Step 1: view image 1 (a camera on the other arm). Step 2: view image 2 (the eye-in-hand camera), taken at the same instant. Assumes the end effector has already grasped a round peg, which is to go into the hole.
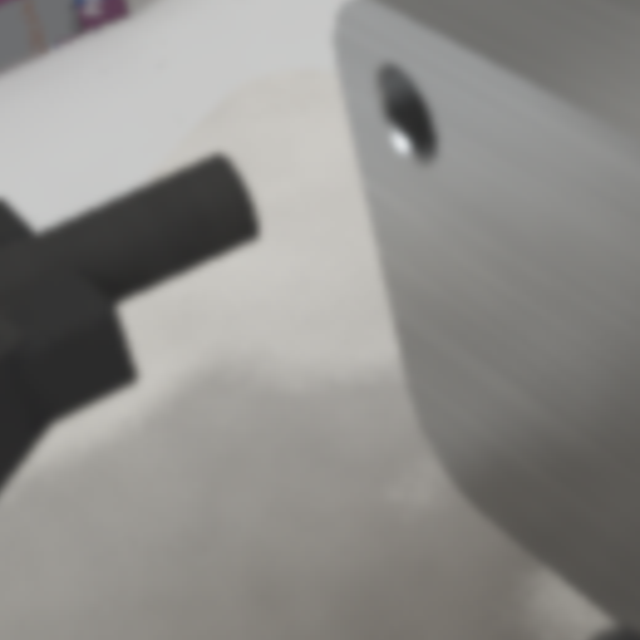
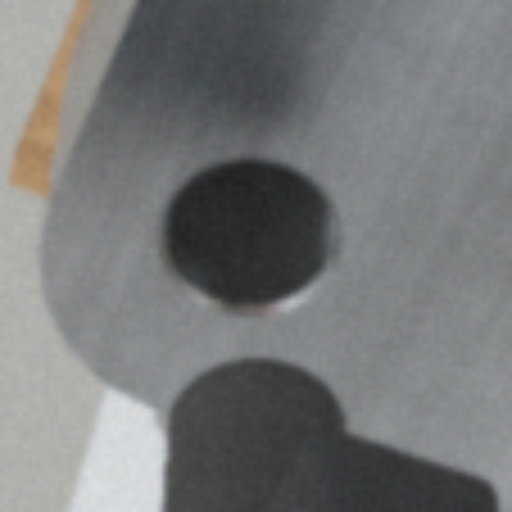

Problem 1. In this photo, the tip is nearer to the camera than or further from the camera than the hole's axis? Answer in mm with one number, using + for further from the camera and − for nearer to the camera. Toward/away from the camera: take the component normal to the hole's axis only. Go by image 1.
0

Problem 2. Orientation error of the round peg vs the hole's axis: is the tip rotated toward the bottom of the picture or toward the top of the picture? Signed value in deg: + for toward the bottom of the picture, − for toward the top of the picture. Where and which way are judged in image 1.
0

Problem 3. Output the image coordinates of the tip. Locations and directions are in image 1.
[236, 196]

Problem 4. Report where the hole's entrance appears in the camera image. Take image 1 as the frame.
[406, 114]

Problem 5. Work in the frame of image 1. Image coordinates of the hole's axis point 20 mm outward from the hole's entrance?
[242, 190]

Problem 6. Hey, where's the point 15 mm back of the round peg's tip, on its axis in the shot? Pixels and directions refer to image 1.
[105, 256]

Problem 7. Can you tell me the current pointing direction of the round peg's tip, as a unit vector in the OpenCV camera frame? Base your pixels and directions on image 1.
[0.81, -0.38, 0.44]

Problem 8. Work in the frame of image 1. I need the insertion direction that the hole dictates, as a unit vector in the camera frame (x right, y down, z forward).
[0.80, -0.39, 0.45]

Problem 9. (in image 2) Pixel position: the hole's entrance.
[249, 237]

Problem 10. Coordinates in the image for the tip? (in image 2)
[256, 433]

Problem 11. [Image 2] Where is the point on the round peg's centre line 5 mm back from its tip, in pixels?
[257, 490]

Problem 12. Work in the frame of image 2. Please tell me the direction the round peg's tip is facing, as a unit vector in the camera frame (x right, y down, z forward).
[0.01, -0.41, 0.91]

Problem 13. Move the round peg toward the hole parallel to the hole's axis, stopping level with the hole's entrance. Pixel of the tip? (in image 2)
[253, 235]

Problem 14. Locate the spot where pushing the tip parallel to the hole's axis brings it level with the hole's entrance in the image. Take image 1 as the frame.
[408, 117]
